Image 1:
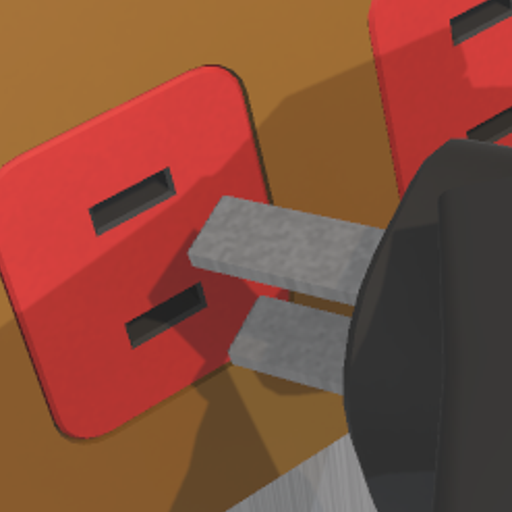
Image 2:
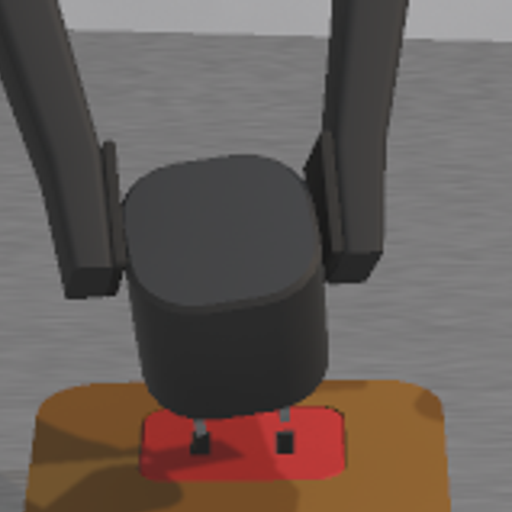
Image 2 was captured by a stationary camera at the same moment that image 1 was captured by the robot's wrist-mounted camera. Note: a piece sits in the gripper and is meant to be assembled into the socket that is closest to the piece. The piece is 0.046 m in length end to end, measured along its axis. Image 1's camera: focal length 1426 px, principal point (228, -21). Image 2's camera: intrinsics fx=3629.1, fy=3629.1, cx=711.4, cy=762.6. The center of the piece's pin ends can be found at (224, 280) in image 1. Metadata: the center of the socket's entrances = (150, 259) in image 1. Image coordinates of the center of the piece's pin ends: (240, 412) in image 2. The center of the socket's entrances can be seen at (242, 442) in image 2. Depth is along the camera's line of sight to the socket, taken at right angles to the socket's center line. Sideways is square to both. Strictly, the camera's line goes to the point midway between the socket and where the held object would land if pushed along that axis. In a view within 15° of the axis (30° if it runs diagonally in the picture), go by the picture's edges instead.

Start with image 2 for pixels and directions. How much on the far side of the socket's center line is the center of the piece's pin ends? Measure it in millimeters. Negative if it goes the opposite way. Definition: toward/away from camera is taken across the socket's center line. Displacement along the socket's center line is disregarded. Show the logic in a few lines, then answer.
Image 2: tip at (240, 412), socket at (242, 442)
Image 1: tip at (224, 280), socket at (150, 259)
Let g be the gap along the axis, d the offset away from image 2's camera, and s the offset to the right in image 2
s ≈ -0.2 mm
In image 2 it looks 4.5 mm out along the axis: 0.89 g + 0.45 d = 4.5
In image 1 it looks 3.2 mm across the axis (right is positive): -0.94 d + 0.33 s = 3.2
Solving: g = 6.8 mm, d = -3.5 mm
Answer: -3.5

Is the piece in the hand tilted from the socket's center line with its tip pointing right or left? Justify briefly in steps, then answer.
Tip at (240, 412)
30 mm back along its center line: (226, 296)
If it were straight, that would be at (233, 228)
The difference has a component of 8.8 px left
At about 6.97 px/mm, that's 8.8 / 6.97 = 1.3 mm
Its back end leans asin(1.3 / 30) = 2° that way, so its tip points right
Answer: right

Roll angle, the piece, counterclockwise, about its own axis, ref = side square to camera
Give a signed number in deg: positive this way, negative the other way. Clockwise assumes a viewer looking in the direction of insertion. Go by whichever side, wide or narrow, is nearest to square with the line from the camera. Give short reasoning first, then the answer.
Across its tip, its midline runs from (193, 420) to (287, 405)
Square to the camera, that would run from (193, 417) to (287, 407)
So it's rolled about 4° counterclockwise
Answer: 4

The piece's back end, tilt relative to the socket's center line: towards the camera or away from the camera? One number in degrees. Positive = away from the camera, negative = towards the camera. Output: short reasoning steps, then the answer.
If it were straight, the piece would be seen about 64° from end-on
It's seen about 34° from end-on
Its back end leans 64 - 34 = 30° towards the camera, so its tip points away from the camera
Answer: -30

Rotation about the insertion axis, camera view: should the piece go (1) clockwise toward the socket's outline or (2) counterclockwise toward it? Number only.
1

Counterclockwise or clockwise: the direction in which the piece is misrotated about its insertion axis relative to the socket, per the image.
counterclockwise

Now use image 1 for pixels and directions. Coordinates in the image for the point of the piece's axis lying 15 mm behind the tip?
(389, 321)

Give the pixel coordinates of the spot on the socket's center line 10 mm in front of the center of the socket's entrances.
(207, 319)

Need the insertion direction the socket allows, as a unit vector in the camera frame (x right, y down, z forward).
[-0.50, -0.32, 0.80]

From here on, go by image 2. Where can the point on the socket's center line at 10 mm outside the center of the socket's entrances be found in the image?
(240, 383)

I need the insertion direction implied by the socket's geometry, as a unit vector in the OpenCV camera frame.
[-0.03, 0.85, 0.53]

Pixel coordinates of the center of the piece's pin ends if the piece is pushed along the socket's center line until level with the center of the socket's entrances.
(241, 453)

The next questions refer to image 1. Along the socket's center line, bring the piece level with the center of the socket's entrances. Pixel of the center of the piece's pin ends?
(185, 241)
